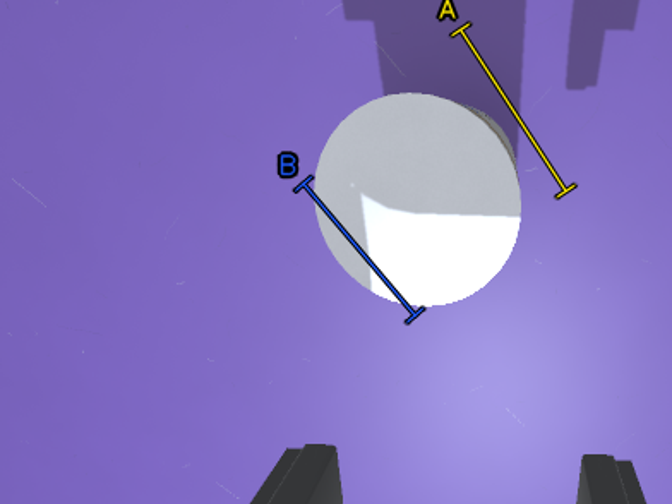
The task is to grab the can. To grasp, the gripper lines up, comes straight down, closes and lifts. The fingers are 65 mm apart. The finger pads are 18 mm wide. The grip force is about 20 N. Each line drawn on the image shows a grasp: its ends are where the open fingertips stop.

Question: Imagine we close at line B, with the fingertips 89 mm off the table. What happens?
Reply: It slips out as the fingers close.
